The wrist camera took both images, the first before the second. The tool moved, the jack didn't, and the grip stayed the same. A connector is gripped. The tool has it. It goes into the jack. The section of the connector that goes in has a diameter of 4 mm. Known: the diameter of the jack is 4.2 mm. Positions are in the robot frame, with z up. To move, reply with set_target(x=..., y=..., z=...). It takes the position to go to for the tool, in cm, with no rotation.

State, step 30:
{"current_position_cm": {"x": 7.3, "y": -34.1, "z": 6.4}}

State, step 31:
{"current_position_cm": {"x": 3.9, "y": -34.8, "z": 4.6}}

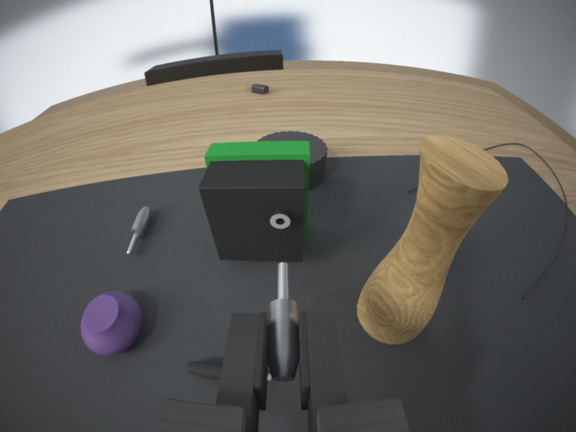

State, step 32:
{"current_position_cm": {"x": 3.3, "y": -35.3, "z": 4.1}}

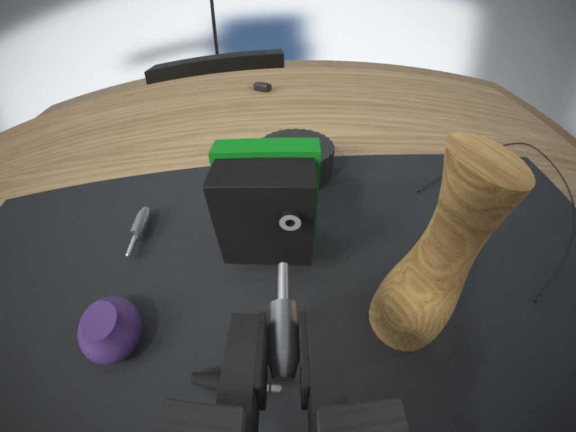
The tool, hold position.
set_target(x=3.3, y=-35.3, z=4.1)
